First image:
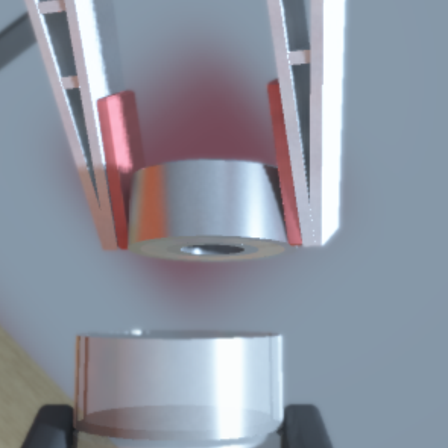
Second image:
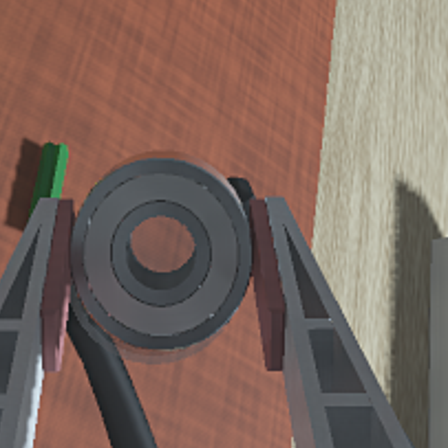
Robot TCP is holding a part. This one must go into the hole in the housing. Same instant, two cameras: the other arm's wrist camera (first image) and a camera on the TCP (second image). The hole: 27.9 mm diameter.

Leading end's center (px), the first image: (212, 249)
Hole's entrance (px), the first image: (178, 334)
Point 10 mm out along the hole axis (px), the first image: (179, 266)
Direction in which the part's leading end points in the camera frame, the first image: [-0.01, 0.94, -0.33]
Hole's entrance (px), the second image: (154, 272)
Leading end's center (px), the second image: (163, 238)
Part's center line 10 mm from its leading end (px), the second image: (161, 250)
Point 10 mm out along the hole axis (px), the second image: (154, 292)
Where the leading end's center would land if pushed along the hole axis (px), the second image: (162, 216)
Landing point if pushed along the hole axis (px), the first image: (212, 331)
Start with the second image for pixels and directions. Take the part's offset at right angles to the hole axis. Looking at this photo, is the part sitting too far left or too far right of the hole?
It's sitting too far right.
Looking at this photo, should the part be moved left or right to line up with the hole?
It should be moved left.
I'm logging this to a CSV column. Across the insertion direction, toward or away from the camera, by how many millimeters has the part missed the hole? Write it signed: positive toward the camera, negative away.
9.5
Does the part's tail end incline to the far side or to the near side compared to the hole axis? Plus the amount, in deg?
Near side, 5.8°
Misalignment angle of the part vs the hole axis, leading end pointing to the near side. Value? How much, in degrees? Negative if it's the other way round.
-5.8
